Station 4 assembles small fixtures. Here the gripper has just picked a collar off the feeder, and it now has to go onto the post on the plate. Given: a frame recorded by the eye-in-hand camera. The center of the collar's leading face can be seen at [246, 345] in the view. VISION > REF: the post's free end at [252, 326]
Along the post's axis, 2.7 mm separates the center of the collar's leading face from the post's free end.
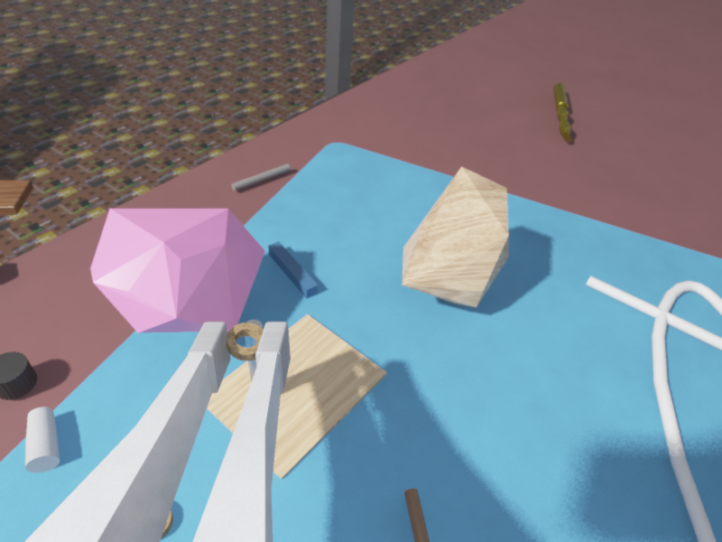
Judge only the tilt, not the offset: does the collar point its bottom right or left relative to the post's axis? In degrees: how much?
7.9° left
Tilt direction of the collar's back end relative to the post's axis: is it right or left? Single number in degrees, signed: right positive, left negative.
+7.9
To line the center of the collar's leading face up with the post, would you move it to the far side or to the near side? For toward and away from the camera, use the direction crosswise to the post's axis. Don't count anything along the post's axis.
far side
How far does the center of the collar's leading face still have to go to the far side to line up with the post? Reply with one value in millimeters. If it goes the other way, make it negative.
+11
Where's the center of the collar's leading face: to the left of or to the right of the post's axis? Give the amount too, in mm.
4 mm left
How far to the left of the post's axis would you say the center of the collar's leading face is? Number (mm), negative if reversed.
+4
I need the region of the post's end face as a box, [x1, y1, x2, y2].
[243, 319, 262, 333]
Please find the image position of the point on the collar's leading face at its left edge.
[226, 346]
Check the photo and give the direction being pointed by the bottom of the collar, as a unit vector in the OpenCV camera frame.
[-0.21, 0.70, 0.68]
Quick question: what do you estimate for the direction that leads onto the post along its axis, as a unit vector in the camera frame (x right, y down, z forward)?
[-0.07, 0.72, 0.69]
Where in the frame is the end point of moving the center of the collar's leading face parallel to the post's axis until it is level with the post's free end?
[246, 349]
